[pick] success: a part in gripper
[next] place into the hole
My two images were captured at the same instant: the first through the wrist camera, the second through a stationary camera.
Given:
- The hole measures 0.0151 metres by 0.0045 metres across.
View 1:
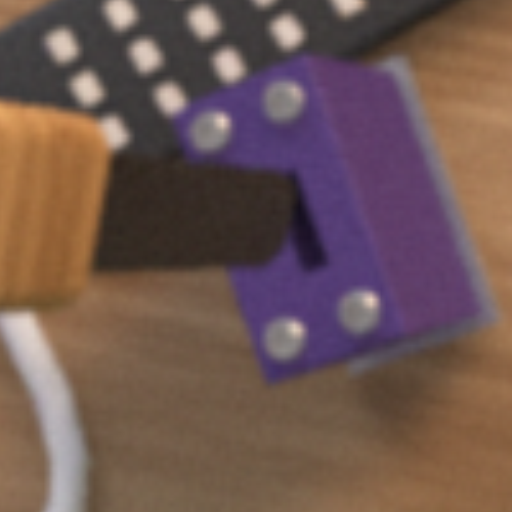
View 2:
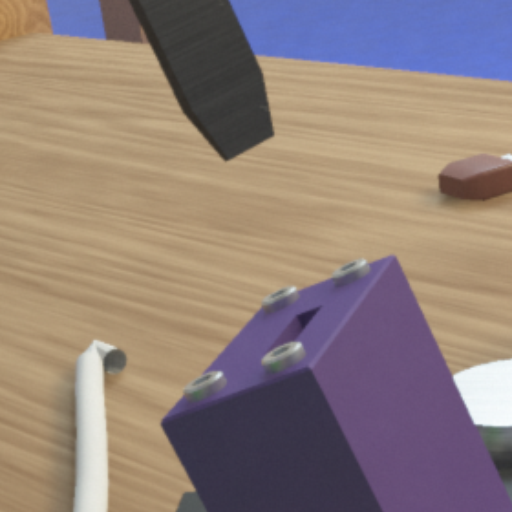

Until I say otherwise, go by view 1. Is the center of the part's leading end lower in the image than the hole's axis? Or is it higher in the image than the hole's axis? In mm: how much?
Higher, 0.6 mm

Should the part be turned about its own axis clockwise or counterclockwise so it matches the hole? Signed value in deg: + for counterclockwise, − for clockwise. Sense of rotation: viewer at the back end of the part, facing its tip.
+31

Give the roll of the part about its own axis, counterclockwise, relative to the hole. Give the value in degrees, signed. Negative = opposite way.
-31

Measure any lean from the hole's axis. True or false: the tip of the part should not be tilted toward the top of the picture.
False

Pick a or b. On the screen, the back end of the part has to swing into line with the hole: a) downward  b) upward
a

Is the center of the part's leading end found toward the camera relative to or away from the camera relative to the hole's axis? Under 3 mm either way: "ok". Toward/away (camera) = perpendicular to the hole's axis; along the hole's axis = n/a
Toward

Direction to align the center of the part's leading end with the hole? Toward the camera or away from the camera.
Away

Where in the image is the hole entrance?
(299, 221)

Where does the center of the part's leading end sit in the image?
(286, 218)

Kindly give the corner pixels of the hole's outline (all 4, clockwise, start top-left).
(268, 179), (295, 168), (330, 264), (302, 274)

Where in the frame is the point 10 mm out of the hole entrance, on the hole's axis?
(276, 223)

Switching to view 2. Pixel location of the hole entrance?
(294, 329)

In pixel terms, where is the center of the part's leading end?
(250, 148)

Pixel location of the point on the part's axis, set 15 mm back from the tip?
(199, 42)

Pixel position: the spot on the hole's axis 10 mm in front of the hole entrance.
(262, 265)

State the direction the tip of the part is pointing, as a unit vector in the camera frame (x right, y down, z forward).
[0.41, 0.87, 0.28]

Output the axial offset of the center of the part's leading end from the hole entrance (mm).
25.4 mm

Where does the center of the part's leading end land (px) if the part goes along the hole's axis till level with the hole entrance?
(333, 317)

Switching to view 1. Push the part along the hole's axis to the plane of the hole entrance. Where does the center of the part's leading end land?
(343, 215)

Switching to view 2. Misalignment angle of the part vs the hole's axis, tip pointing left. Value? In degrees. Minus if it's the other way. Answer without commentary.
+1
